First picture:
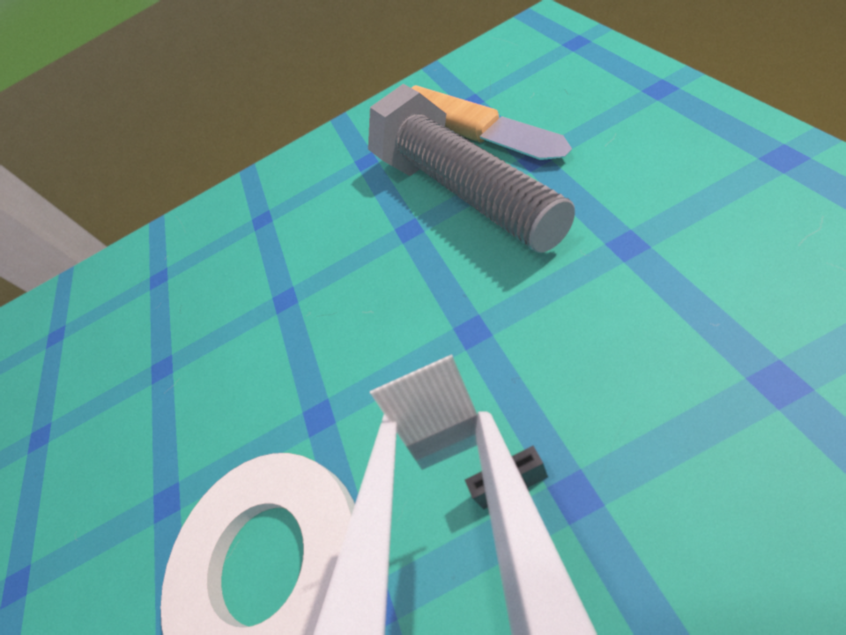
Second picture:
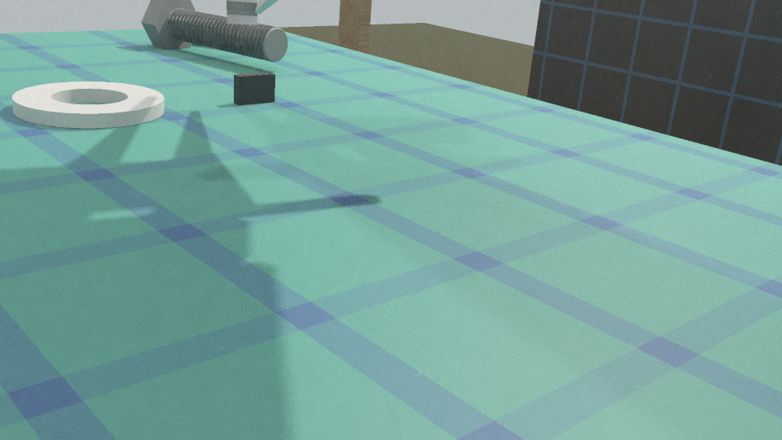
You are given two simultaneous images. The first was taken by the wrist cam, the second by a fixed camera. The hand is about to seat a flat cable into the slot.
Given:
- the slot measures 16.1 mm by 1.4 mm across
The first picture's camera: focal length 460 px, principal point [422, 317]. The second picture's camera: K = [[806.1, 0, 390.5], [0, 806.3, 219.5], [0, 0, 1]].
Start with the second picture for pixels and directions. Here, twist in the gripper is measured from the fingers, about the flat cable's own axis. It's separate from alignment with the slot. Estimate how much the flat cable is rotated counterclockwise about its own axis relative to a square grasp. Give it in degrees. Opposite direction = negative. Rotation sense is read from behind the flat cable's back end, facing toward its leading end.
16

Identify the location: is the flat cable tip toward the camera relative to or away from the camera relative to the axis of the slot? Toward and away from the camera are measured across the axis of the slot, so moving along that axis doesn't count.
Toward

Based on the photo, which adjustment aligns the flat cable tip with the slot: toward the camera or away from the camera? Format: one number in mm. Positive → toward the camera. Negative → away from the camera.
-3

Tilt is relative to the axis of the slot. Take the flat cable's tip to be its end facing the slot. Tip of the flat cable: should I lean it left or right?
Left.

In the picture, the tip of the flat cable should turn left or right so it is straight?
left

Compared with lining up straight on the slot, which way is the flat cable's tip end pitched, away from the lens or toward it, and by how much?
Toward the lens, 11°

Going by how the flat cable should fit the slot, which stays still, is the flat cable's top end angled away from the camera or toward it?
The top end is angled 11 degrees away from the camera.
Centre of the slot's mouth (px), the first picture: [503, 471]
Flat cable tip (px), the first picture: [454, 453]
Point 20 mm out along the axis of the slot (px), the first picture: [487, 446]
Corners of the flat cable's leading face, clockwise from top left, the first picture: [421, 467], [487, 437], [488, 440], [421, 470]
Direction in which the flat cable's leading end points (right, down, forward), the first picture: [0.31, 0.68, 0.66]
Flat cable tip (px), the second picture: [242, 24]
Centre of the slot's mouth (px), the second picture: [254, 74]
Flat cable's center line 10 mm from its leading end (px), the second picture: [241, 1]
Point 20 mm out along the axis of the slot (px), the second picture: [255, 31]
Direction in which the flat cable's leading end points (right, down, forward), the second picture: [-0.01, 0.98, 0.18]
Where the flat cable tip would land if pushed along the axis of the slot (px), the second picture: [241, 75]
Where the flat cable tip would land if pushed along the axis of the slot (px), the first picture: [478, 482]

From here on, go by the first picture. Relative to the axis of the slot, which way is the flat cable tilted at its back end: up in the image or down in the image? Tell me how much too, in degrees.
11 deg up

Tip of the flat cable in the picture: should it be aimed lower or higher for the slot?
higher
